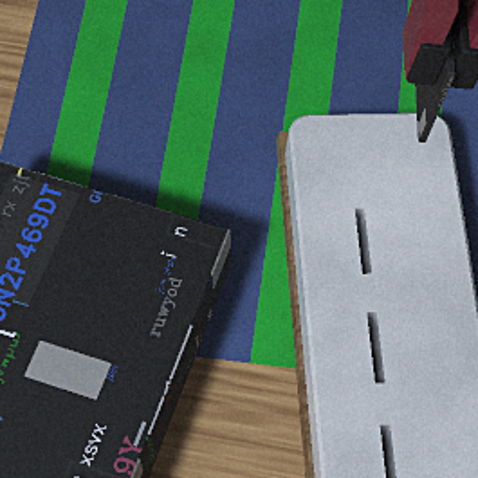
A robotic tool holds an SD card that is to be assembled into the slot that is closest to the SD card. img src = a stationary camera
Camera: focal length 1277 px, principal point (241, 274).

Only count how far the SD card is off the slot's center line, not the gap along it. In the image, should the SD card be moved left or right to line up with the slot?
Left
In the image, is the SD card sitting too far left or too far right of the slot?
Right
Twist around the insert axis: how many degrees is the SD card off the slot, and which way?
5°, clockwise
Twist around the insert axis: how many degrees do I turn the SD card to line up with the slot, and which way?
5°, counterclockwise
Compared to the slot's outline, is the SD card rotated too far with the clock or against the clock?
with
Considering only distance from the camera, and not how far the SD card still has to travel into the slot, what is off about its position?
It is too close to the camera
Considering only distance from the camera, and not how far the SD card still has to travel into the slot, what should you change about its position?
Move it farther from the camera
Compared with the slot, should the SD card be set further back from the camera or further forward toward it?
Further back
